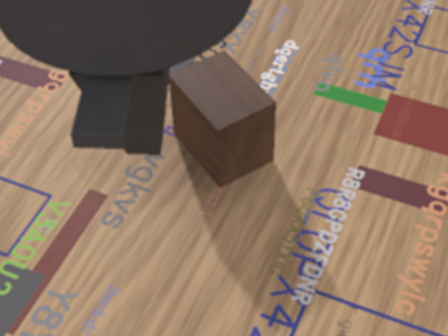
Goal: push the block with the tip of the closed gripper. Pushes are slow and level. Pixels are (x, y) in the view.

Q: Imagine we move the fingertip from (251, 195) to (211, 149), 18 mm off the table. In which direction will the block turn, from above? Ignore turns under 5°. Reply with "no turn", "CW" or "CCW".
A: CW
